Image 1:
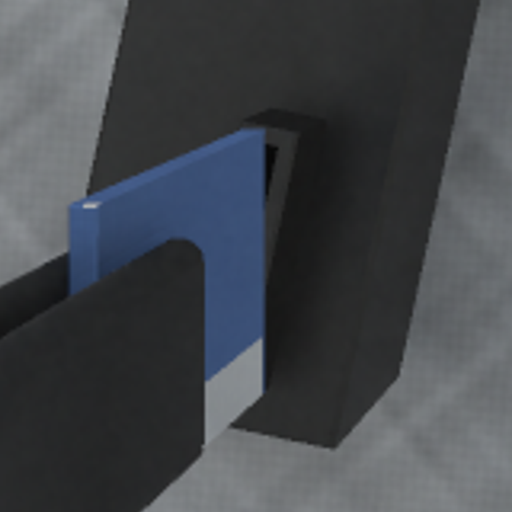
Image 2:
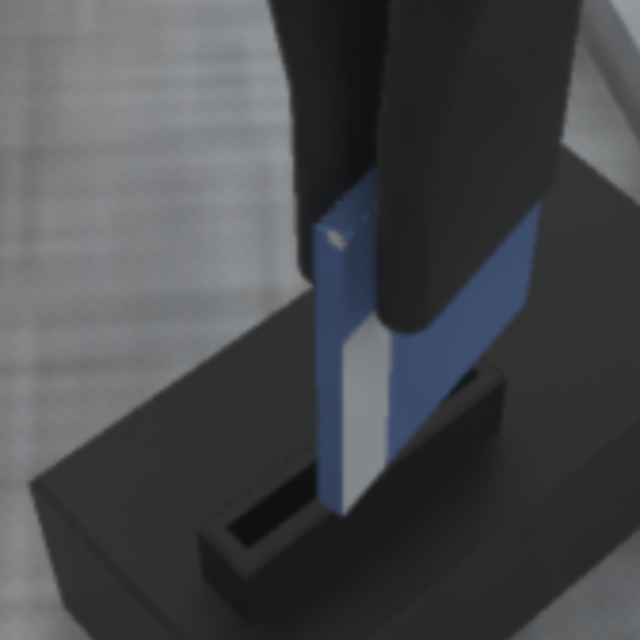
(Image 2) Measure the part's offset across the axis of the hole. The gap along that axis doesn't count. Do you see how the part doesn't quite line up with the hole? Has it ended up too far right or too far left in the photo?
It's ended up too far right.
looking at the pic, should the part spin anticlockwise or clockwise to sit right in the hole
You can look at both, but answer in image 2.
clockwise
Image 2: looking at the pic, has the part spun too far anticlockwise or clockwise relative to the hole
anticlockwise
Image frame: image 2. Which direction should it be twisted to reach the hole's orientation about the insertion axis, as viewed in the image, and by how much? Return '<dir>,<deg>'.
clockwise,12.0
